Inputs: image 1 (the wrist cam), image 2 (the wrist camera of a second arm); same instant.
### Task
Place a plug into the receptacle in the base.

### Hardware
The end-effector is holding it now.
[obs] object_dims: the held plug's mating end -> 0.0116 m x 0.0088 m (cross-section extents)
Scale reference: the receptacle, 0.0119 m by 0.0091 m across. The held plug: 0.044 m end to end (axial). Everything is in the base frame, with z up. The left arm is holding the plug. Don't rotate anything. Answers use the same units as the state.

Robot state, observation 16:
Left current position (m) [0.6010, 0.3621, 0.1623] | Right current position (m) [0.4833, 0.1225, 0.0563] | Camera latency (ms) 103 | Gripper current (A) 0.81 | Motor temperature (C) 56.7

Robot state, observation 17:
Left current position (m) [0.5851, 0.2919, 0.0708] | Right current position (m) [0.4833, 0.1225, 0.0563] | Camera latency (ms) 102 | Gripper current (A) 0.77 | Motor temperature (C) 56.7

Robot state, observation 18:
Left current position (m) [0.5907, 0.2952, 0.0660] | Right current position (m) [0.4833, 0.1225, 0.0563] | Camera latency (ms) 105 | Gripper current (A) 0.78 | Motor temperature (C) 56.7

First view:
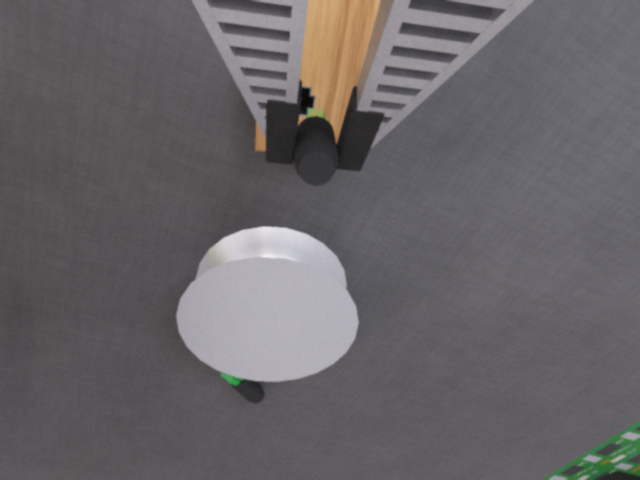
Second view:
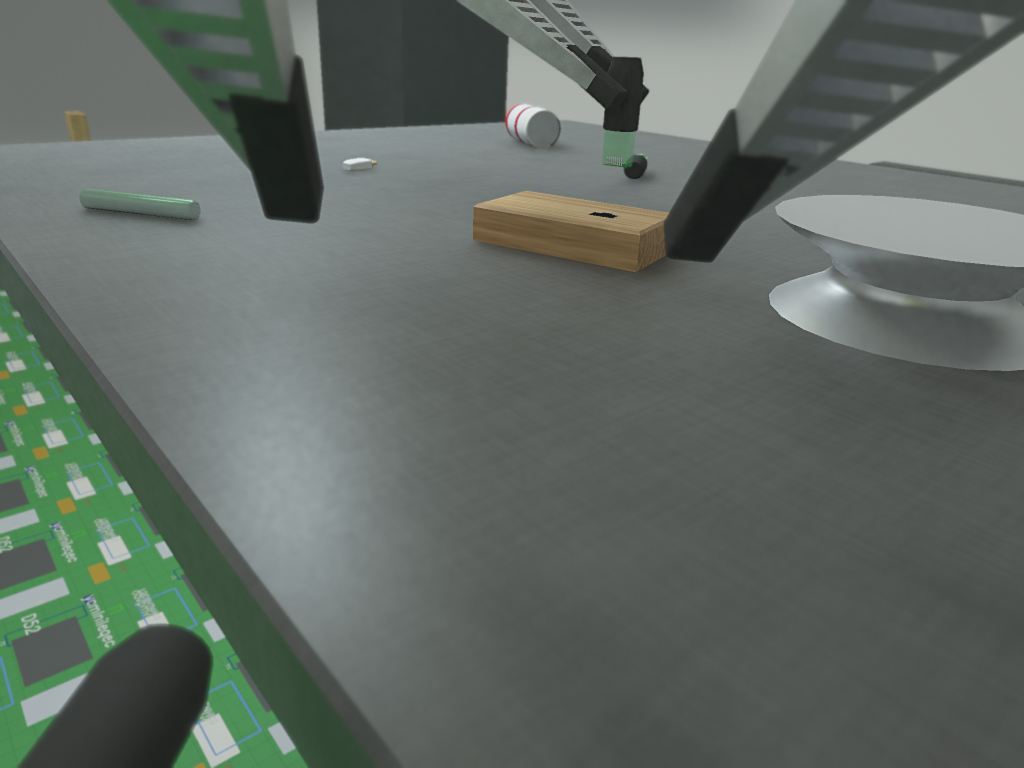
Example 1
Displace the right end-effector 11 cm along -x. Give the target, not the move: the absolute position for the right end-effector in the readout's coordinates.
[0.3733, 0.1225, 0.0563]
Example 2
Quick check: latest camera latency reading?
105 ms
